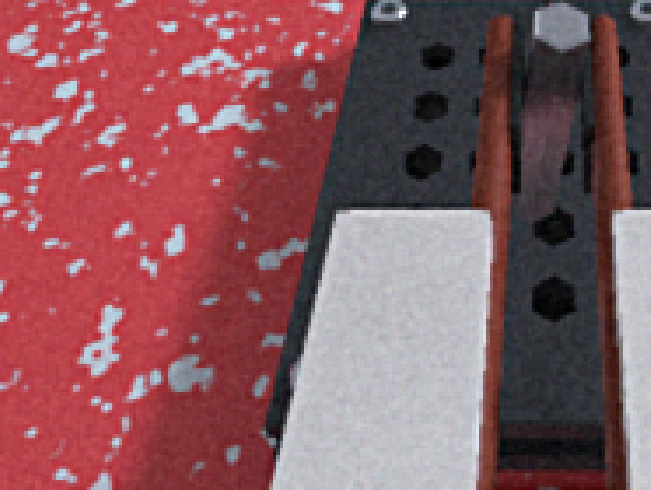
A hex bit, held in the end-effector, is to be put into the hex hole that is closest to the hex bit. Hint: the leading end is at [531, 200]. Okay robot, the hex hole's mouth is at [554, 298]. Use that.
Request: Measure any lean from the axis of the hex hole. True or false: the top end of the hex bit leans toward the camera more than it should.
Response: True
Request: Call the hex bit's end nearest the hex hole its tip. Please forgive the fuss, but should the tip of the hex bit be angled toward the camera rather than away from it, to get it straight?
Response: Yes
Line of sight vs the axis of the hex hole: 32°
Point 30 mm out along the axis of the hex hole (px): [554, 155]
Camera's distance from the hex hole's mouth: 15.5 cm
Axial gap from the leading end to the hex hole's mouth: 22 mm
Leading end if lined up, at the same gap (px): [554, 199]
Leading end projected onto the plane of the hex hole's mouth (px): [532, 299]
